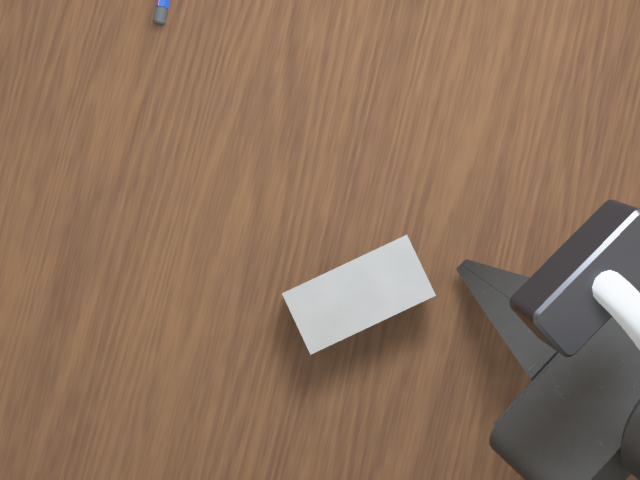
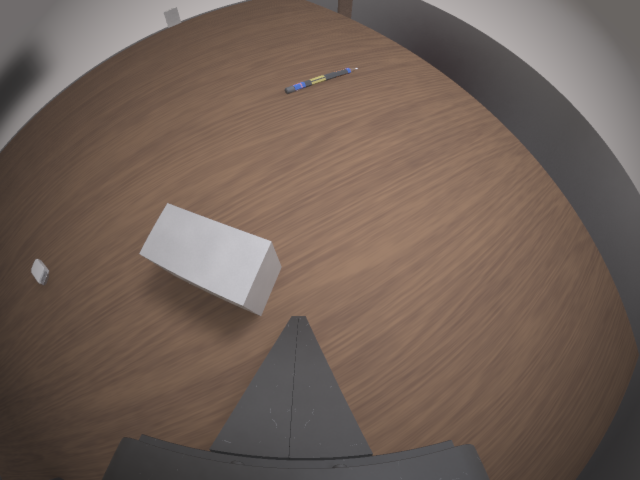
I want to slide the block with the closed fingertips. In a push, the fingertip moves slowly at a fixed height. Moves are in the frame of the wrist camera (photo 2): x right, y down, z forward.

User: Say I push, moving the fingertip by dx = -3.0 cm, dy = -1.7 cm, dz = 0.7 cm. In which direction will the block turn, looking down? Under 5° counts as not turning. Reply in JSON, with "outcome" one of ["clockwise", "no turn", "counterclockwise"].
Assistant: {"outcome": "no turn"}
